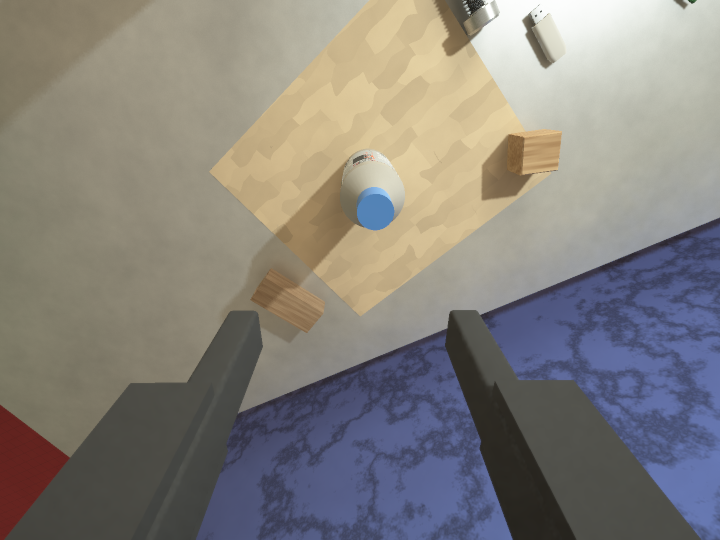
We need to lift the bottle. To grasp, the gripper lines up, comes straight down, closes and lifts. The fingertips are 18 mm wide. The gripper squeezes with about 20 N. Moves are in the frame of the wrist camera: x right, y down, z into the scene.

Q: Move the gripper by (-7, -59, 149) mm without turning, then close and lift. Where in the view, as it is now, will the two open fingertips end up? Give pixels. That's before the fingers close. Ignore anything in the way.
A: (304, 226) and (393, 226)

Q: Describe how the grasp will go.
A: A finger catches its edge, and pushes it aside.
